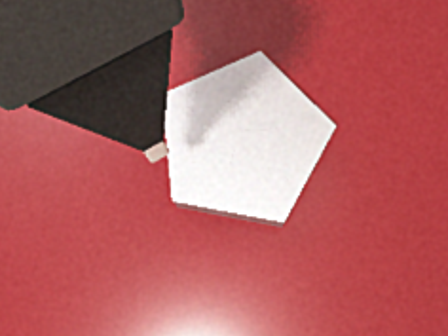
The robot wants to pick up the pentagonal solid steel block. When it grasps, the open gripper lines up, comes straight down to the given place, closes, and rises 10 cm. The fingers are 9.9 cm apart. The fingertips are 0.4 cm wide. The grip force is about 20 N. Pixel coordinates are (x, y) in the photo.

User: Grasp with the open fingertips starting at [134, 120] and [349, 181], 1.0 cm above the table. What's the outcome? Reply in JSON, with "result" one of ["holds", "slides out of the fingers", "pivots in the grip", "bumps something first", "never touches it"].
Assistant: {"result": "holds"}
